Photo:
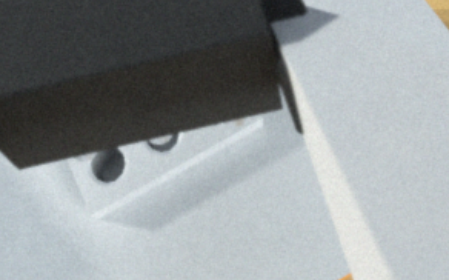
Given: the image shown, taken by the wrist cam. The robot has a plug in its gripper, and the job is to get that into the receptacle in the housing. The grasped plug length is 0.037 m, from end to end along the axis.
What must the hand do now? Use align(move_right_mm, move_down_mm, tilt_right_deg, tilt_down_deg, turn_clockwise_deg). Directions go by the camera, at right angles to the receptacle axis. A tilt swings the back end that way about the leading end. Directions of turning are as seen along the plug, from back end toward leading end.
align(-3.3, -5.8, 4, 9, -16)
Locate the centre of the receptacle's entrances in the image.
[161, 132]
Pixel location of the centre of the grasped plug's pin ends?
[159, 129]
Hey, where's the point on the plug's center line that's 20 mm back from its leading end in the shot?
[132, 76]
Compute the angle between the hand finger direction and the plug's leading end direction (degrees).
55
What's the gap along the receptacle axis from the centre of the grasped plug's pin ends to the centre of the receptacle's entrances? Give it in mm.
Can't tell exactly when looking along the axis: roughly 23 to 39 mm. A side view would settle it.
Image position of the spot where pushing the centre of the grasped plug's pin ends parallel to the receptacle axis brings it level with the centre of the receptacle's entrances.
[179, 164]
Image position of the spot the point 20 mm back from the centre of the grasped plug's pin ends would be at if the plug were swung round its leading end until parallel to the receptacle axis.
[141, 98]
